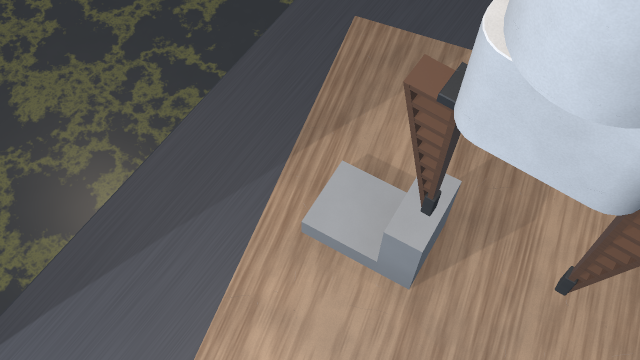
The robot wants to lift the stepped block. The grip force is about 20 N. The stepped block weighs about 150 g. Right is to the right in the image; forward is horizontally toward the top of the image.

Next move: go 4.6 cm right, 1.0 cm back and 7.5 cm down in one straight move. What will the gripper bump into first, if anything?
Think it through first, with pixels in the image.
Path of the gripper's tip: [493, 247] to [540, 311]
Height above the table: 11.1 cm to 3.5 cm
Nothing is in the way.
Answer: Nothing
